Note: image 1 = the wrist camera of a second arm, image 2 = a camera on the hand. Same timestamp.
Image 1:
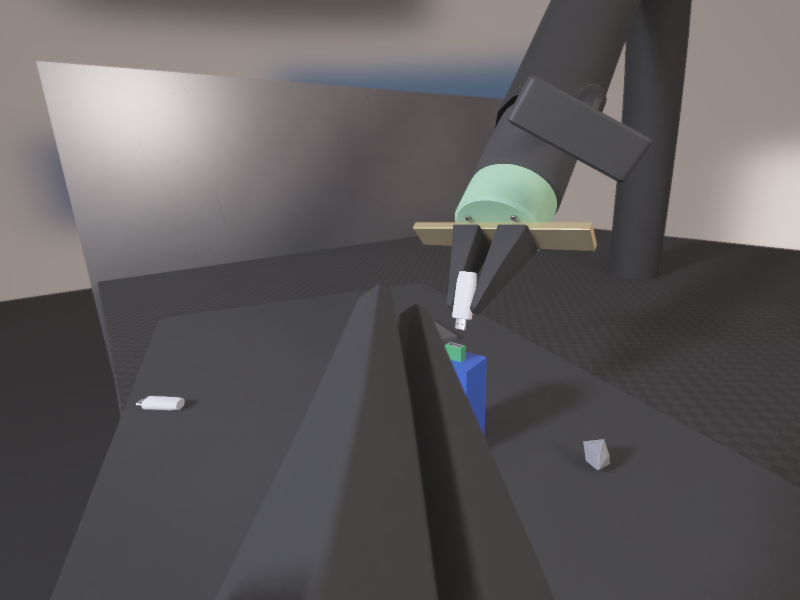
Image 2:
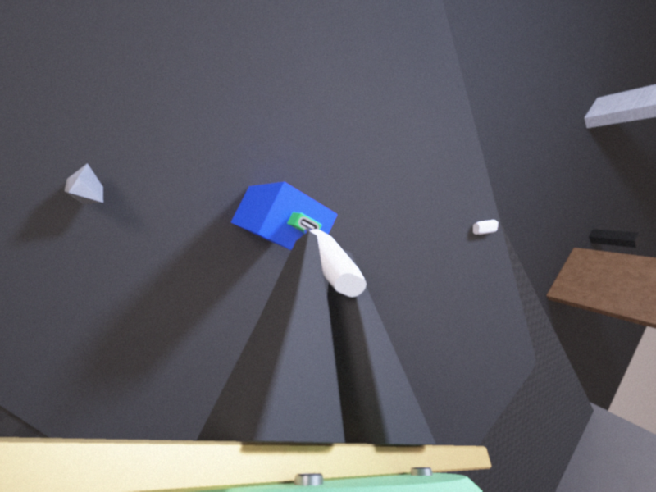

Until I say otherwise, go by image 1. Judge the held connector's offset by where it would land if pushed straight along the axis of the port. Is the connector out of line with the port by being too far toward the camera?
No
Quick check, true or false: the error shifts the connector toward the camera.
False
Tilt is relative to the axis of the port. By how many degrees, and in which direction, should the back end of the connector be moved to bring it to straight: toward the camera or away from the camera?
18°, toward the camera
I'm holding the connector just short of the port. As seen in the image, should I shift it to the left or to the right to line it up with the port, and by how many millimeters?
To the left, 3 mm
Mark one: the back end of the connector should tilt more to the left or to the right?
left
